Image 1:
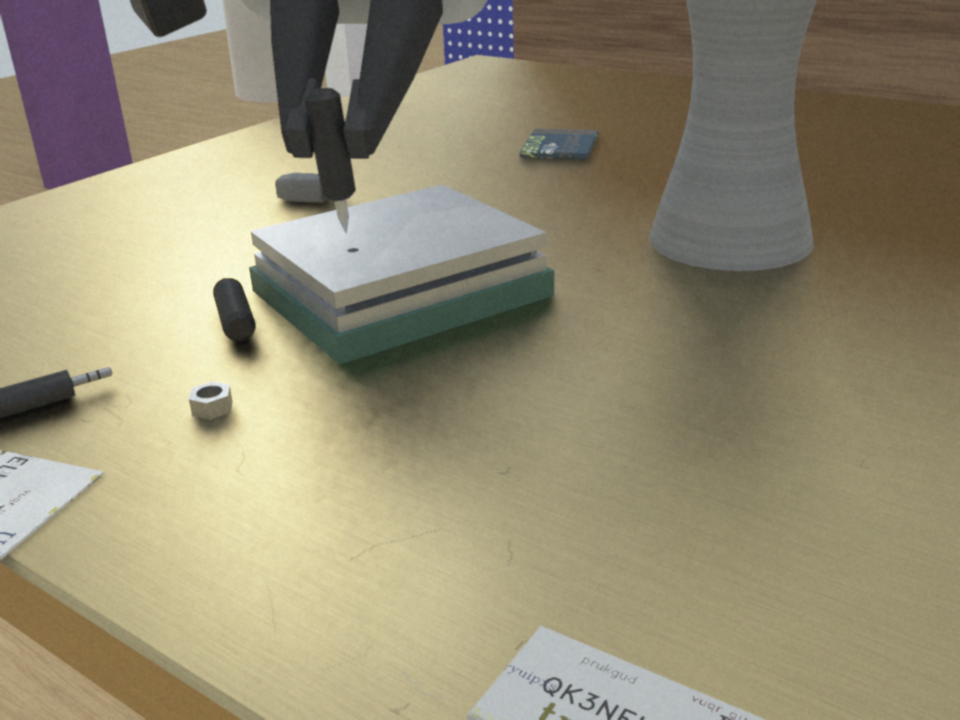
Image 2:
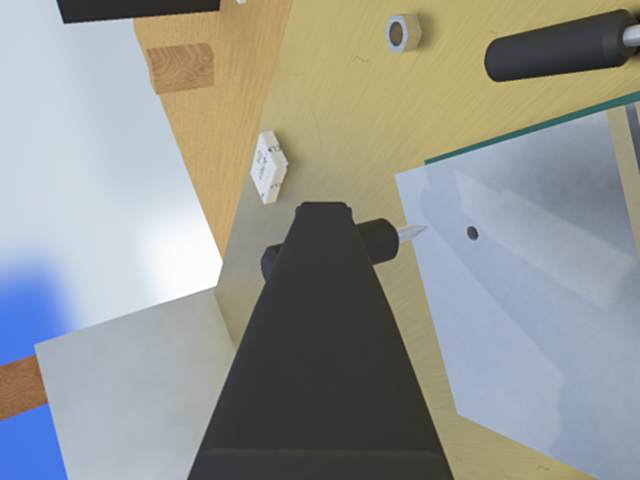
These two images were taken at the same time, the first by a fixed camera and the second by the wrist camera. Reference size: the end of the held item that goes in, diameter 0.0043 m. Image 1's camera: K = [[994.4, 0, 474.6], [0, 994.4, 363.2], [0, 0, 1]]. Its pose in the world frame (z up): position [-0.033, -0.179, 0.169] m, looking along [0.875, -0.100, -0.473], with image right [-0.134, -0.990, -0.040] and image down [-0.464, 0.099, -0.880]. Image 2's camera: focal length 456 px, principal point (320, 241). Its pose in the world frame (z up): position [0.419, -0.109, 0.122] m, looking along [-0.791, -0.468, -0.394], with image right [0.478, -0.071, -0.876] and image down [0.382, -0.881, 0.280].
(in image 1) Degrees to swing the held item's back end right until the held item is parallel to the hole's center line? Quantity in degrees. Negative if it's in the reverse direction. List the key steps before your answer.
Tip at (346, 233)
50 mm back along its center line: (322, 99)
If it were straight, that would be at (331, 98)
The difference has a component of 8.9 px left
At about 2.87 px/mm, that's 8.9 / 2.87 = 3.1 mm
Its back end leans asin(3.1 / 50) = 4° that way, so its tip points right
Final answer: 4

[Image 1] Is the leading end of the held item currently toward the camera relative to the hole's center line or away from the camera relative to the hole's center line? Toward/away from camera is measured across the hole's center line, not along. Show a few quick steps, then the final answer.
Image 1: tip at (346, 233), hole at (353, 250)
Image 2: tip at (427, 227), hole at (472, 233)
Let g be the gap along the axis, d the offset away from image 1's camera, and s the offset to the right in image 1
s ≈ -1.9 mm
In image 1 it looks 6.6 mm out along the axis: 0.93 g + 0.36 d = 6.6
In image 2 it looks 11.5 mm out along the axis: 0.76 g - 0.53 d + 0.38 s = 11.5
Solving: g = 10.3 mm, d = -8.3 mm
Final answer: Toward

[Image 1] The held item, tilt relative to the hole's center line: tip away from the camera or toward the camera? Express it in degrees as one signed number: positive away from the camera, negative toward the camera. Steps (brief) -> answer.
If it were straight, the held item would be seen about 70° from end-on
It's seen about 71° from end-on
Its back end leans 71 - 70 = 1° away from the camera, so its tip points toward the camera
Final answer: -1
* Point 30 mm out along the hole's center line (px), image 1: (345, 175)
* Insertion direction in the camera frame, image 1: [0.04, 0.88, 0.47]
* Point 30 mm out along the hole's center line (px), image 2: (391, 263)
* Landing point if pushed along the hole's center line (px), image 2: (453, 218)
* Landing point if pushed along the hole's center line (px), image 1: (348, 258)

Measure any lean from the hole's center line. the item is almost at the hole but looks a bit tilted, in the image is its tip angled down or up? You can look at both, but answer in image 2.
its tip is angled down.

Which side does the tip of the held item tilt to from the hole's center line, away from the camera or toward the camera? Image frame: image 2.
Away

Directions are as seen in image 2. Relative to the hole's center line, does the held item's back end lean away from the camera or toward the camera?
Toward
